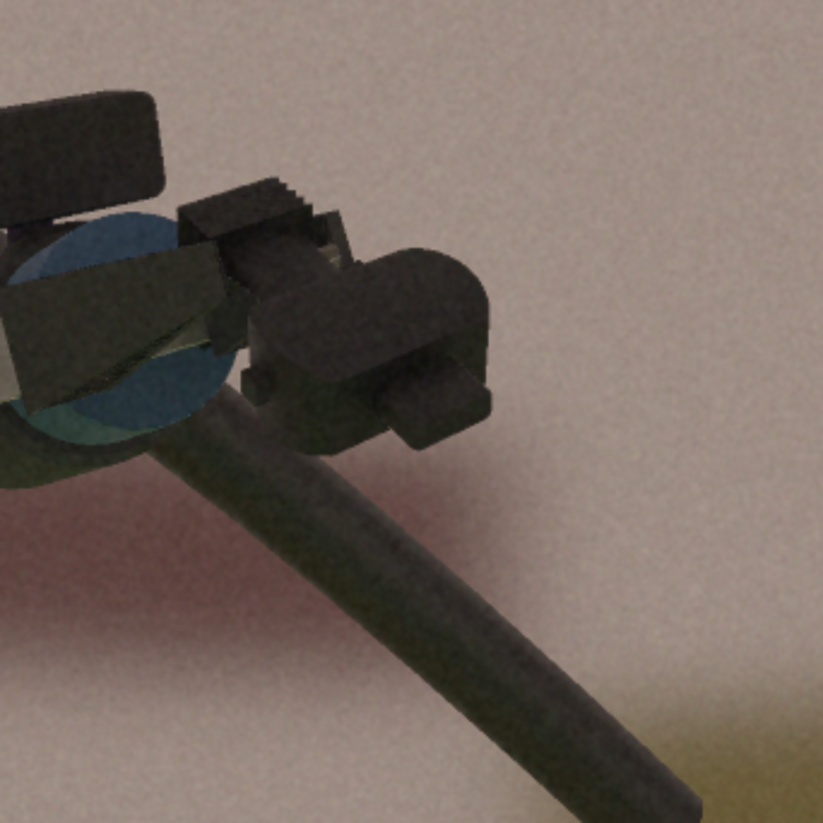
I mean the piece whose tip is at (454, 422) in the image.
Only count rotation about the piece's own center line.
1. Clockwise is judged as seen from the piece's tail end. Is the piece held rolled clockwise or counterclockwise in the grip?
Clockwise

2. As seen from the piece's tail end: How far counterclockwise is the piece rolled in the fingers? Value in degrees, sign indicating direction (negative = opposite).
-6

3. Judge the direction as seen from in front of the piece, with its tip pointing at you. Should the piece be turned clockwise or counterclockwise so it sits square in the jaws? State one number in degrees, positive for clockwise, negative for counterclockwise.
+6
